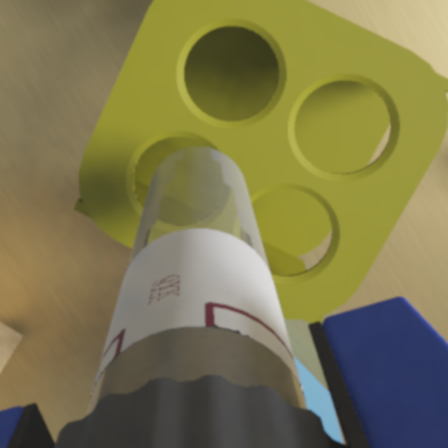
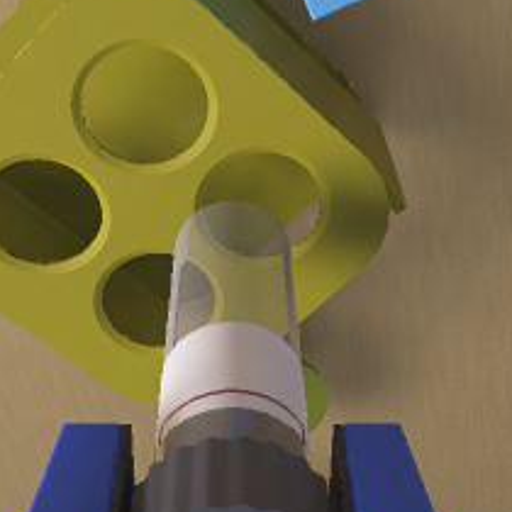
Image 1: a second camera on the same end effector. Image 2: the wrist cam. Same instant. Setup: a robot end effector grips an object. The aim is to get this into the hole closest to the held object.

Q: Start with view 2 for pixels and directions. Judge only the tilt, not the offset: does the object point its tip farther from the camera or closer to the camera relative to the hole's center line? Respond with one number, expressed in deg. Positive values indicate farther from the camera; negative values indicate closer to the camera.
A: 5

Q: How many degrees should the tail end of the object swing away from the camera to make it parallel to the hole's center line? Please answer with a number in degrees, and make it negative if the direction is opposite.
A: 5

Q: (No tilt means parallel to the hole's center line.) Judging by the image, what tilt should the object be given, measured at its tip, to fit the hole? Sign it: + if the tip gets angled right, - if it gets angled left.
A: -2°

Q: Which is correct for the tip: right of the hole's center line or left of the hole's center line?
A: left

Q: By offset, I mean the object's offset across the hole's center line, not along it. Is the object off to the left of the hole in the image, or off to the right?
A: It's off to the left.
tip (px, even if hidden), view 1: [197, 191]
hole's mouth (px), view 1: [178, 182]
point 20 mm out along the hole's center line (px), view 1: [169, 204]
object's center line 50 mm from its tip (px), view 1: [197, 306]
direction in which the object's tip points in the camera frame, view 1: [0.01, -0.22, 0.98]
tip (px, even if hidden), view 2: [232, 251]
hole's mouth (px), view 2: [262, 208]
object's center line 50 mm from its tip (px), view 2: [232, 388]
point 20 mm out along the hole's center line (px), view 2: [268, 258]
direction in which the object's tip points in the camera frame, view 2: [-0.02, -0.53, 0.85]
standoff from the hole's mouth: 17.1 mm
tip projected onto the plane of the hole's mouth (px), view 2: [229, 210]
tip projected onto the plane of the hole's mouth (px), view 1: [201, 174]

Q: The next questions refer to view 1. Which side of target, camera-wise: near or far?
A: Near.

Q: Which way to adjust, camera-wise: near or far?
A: Far.
